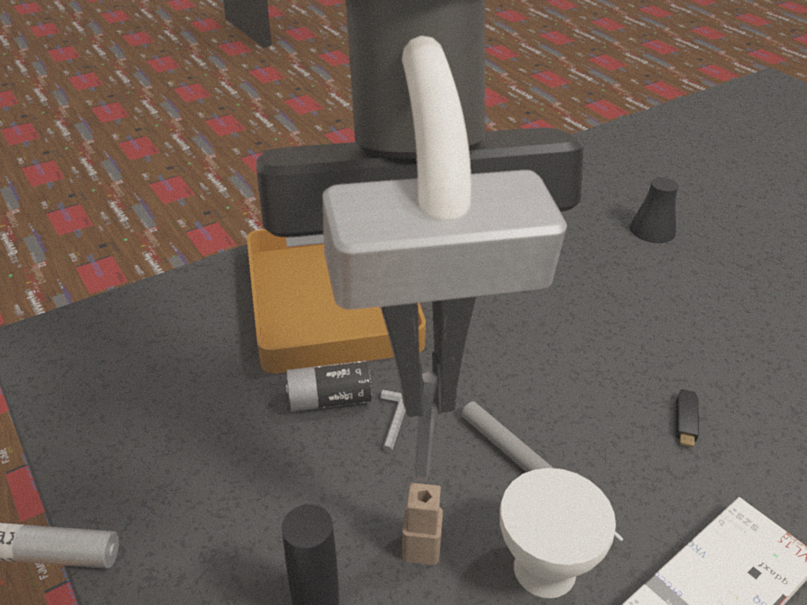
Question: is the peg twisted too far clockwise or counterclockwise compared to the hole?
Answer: counterclockwise

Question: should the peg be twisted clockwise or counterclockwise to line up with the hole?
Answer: clockwise

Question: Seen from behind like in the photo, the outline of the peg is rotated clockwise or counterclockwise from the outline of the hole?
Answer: counterclockwise

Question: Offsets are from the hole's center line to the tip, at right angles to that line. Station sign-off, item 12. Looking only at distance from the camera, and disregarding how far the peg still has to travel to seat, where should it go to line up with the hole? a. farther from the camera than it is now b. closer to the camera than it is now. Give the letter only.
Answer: b

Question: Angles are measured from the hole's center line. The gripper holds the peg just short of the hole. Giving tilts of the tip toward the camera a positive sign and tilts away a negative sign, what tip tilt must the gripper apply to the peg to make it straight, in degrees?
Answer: +1.6°

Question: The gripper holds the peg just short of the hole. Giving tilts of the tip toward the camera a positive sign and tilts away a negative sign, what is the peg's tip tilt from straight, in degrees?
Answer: -1.6°

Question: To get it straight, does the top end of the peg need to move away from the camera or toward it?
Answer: Away

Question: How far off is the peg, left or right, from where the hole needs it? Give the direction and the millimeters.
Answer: 1.6 mm left

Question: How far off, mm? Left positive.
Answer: 1.6 mm
